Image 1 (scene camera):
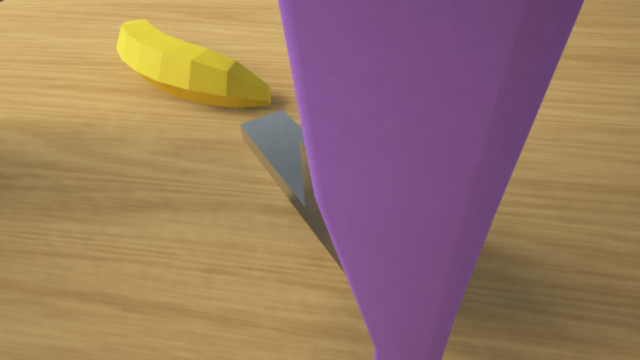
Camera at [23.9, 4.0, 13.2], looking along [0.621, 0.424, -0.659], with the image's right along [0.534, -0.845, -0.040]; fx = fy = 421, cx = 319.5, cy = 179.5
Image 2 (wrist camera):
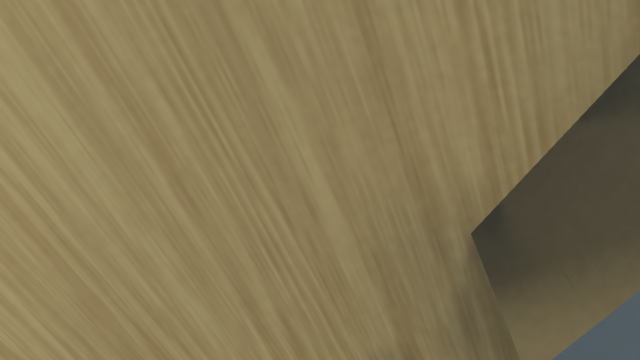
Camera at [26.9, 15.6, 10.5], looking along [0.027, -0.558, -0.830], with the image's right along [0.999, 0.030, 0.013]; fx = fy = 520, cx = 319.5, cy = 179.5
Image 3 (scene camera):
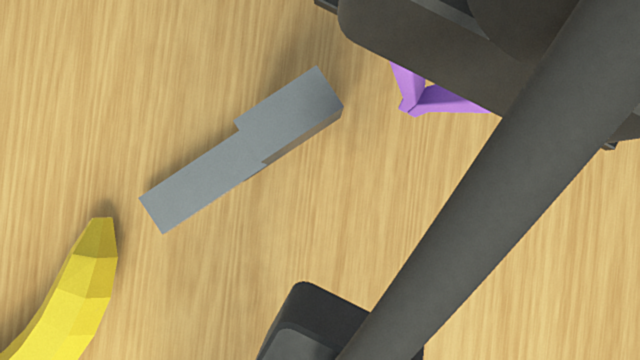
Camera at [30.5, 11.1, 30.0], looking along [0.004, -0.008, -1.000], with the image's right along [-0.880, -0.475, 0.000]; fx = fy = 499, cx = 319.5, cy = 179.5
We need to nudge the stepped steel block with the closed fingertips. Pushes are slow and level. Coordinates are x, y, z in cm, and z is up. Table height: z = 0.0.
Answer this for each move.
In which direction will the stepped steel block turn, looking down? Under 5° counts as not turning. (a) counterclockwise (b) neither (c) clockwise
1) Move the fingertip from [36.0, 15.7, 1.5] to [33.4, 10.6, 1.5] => a
